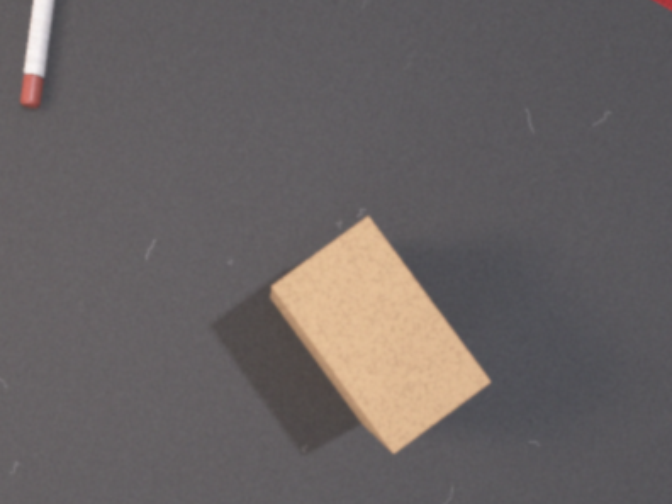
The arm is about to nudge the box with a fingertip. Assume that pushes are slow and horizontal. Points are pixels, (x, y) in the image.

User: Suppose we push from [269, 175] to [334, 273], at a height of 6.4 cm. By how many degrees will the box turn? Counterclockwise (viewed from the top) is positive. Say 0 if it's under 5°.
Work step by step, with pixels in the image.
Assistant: In the image, it goes mostly down.
The center of mass is at [364, 334]. Projected to the push's height, it's at [374, 334].
The push's line passes through the center of mass.
Pushing down, through the center of mass, slides it with almost no turn.
Answer: 0
